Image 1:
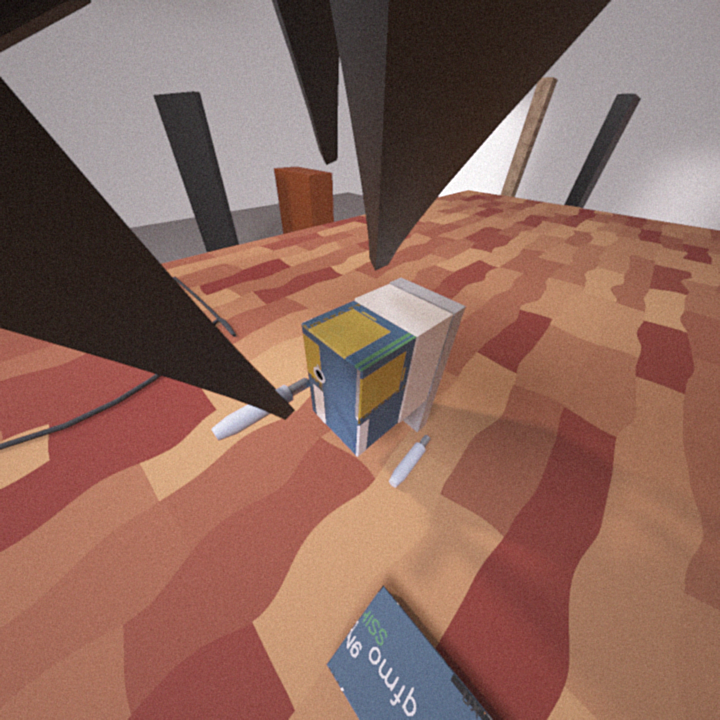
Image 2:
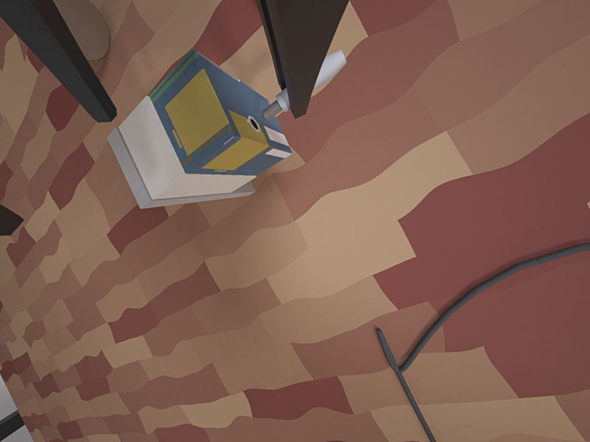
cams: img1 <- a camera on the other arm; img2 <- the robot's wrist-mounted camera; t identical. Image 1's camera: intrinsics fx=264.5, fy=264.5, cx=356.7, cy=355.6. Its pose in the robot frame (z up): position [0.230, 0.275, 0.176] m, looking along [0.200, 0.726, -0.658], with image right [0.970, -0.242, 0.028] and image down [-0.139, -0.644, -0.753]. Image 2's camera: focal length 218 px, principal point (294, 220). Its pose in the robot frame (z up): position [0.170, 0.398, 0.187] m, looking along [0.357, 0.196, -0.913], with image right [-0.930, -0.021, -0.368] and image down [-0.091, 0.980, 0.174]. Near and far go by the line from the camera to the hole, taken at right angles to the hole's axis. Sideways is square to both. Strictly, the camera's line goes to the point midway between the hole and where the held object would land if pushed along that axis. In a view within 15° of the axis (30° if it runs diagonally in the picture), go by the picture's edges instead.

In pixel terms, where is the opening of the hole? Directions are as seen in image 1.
(319, 374)

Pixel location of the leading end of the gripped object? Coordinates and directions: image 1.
(307, 381)

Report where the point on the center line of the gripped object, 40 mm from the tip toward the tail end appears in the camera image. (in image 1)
(227, 428)

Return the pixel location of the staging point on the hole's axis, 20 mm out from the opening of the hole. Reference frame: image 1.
(284, 394)

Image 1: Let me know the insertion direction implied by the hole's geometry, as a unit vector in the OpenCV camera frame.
[0.74, -0.43, 0.52]

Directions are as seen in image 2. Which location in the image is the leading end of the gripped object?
(264, 116)

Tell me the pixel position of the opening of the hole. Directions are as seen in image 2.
(254, 124)

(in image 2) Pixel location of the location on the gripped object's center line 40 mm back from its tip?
(333, 64)

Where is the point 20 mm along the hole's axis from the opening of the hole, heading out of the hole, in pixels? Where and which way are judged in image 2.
(284, 101)

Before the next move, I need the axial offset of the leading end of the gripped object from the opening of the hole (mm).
6.8 mm

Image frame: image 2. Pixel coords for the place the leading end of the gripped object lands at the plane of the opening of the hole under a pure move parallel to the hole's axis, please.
(254, 124)

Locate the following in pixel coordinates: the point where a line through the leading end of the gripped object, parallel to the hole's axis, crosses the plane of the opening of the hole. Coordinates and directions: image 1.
(319, 374)
